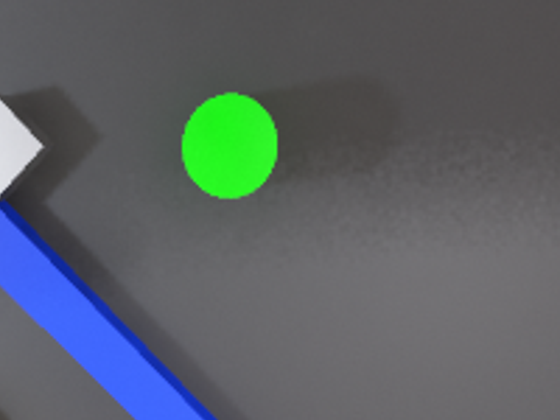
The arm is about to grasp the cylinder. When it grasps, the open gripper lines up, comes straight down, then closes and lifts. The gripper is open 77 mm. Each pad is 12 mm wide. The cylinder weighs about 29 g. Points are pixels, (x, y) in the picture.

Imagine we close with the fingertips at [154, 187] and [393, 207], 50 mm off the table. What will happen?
The fingers miss it, and close on air.
